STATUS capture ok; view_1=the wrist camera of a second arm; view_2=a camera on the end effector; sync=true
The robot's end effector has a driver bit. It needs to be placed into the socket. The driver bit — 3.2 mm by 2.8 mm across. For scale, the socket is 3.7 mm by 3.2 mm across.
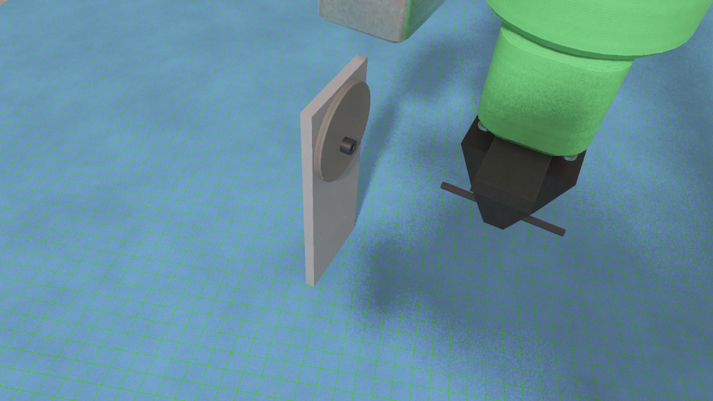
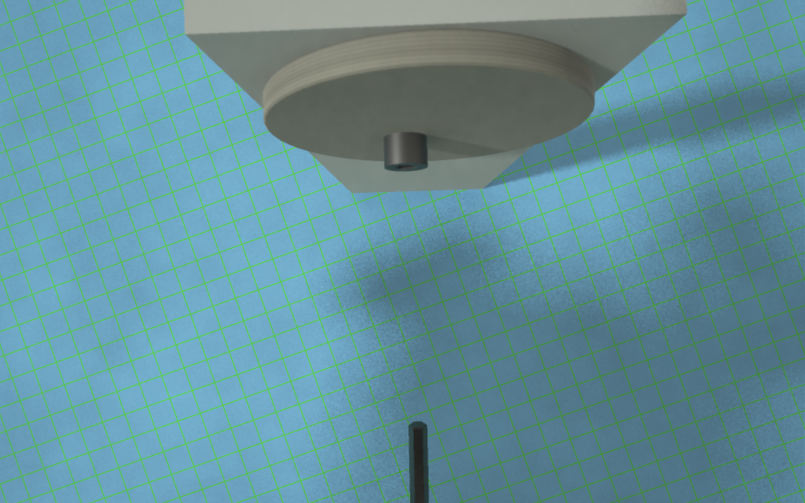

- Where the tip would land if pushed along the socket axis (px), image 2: (410, 169)
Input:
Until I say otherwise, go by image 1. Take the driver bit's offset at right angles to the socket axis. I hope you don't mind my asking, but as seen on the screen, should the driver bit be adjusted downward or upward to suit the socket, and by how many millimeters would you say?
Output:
Upward, 1 mm
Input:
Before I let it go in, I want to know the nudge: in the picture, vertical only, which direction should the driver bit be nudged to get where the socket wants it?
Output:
Up
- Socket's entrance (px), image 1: (352, 147)
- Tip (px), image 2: (417, 424)
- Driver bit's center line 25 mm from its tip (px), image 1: (497, 206)
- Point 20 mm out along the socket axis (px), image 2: (409, 289)
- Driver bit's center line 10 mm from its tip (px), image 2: (419, 483)
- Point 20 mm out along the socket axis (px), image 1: (393, 163)
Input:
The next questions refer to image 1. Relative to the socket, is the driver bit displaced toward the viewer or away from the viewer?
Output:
Away from the viewer
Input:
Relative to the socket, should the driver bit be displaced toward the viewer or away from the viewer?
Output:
Toward the viewer
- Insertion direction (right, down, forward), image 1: [-0.89, -0.37, 0.27]
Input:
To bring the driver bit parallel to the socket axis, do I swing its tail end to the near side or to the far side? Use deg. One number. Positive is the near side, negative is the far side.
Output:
0
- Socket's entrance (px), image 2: (406, 167)
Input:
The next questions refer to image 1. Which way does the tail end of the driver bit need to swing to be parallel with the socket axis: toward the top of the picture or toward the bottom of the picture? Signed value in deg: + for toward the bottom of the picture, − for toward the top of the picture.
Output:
0
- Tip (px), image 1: (441, 184)
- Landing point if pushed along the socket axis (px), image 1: (353, 150)
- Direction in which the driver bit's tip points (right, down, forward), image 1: [-0.88, -0.38, 0.28]
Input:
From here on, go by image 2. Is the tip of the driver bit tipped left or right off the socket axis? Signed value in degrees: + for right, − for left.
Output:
0
